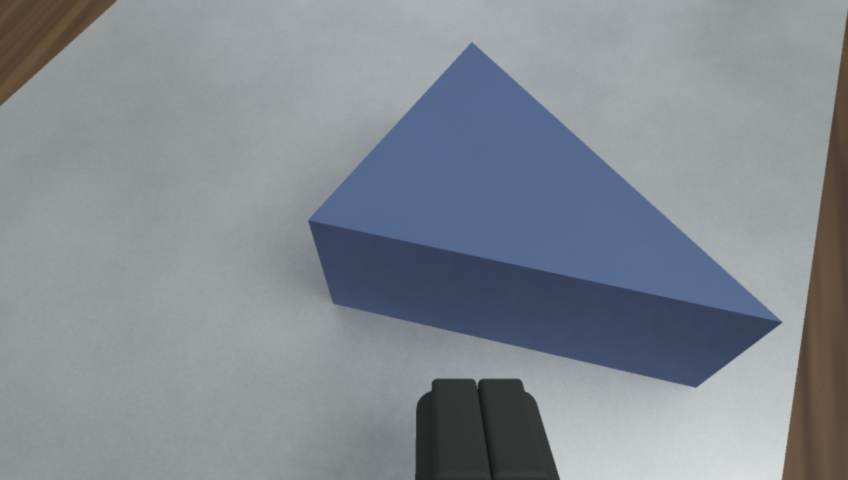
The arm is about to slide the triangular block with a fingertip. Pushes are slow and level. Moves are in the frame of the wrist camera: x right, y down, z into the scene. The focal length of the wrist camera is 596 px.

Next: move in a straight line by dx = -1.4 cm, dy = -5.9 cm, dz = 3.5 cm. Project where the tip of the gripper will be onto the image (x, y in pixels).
[405, 134]

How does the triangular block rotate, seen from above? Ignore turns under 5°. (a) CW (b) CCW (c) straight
a

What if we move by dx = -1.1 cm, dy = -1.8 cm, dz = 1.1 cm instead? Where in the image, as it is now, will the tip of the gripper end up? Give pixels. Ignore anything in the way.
[418, 315]
